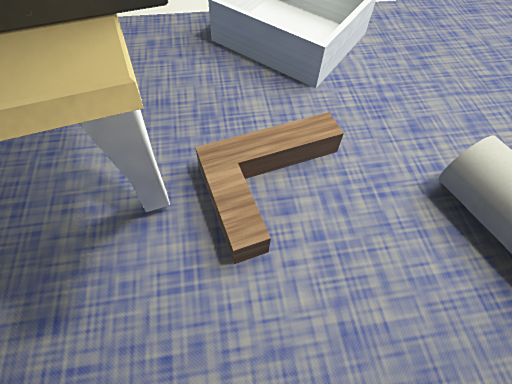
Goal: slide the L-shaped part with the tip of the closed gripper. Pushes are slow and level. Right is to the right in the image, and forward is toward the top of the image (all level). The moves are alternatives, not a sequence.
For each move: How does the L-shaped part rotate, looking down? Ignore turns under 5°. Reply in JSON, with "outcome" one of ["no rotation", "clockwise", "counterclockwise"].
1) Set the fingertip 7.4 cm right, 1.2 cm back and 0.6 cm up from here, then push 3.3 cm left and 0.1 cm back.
{"outcome": "clockwise"}
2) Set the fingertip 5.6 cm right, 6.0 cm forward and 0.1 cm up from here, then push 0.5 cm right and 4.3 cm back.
{"outcome": "clockwise"}
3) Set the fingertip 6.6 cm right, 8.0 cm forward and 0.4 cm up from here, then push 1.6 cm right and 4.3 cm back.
{"outcome": "clockwise"}
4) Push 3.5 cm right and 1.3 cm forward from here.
{"outcome": "no rotation"}
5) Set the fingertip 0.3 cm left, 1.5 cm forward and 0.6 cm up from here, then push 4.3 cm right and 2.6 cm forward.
{"outcome": "clockwise"}
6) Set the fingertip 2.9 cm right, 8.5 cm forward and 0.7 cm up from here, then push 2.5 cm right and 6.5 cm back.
{"outcome": "no rotation"}
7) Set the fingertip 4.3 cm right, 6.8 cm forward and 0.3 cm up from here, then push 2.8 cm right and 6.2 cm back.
{"outcome": "clockwise"}
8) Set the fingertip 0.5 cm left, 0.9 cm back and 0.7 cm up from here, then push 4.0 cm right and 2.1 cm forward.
{"outcome": "no rotation"}
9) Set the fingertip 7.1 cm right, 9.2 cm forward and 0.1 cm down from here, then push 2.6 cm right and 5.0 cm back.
{"outcome": "clockwise"}
